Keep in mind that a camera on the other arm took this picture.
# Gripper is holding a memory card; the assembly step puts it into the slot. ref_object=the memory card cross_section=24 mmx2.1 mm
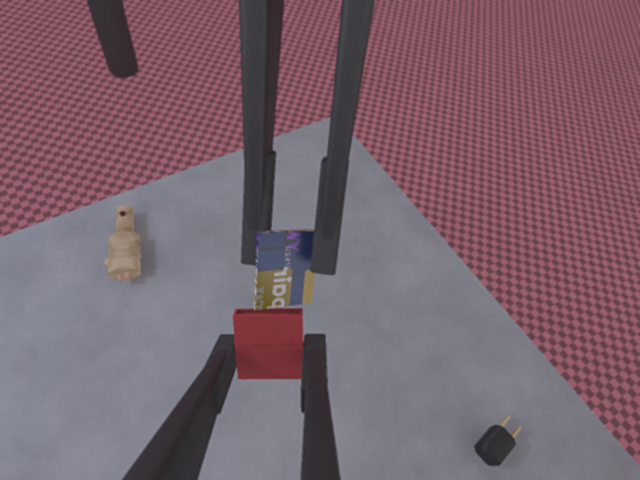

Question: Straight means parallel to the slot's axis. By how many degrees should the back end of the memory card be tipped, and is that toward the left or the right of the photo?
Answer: 6°, toward the left.
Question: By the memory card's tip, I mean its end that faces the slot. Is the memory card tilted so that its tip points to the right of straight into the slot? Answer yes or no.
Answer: no
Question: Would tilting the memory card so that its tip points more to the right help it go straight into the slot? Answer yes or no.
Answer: yes
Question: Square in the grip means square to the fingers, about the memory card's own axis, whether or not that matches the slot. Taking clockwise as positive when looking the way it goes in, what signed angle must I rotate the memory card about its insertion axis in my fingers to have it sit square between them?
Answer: 28°
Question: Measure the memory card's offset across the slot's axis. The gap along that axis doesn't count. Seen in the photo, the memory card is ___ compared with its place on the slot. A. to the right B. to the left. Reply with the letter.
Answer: A
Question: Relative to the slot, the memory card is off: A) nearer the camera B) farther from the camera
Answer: A
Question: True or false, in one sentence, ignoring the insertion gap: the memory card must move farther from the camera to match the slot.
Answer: True, it must move farther from the camera.
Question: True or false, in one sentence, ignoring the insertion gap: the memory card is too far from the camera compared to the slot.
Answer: False, it is not too far from the camera.
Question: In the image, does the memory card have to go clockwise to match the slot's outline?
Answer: Yes.
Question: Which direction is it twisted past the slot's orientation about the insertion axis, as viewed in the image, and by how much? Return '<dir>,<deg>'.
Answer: counterclockwise,22
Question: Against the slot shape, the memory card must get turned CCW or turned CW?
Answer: CW
